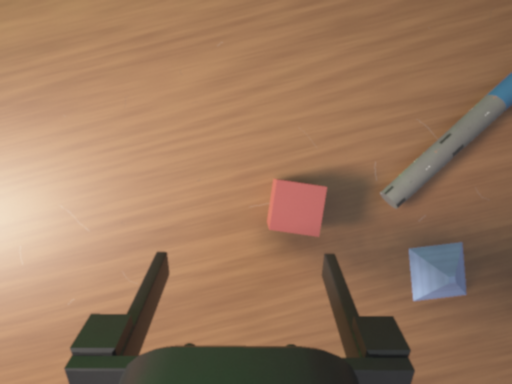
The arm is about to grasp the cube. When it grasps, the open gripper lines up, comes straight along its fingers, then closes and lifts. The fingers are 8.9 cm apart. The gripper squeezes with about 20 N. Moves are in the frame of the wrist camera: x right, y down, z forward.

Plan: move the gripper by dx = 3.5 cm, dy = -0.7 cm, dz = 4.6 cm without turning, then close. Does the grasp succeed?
No.

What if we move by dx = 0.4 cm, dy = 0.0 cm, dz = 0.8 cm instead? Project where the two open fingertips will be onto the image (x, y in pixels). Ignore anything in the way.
[179, 259] and [326, 260]

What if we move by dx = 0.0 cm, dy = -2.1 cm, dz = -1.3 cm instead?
[162, 228] and [327, 229]

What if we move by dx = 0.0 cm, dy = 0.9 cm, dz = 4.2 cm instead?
[185, 261] and [310, 262]

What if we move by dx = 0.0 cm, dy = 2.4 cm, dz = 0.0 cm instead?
[169, 303] and [323, 304]

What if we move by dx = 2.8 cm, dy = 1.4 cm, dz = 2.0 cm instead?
[222, 277] and [359, 278]

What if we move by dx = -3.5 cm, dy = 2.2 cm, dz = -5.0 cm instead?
[53, 339] and [263, 340]

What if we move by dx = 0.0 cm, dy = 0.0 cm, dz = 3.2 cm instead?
[181, 251] and [312, 253]
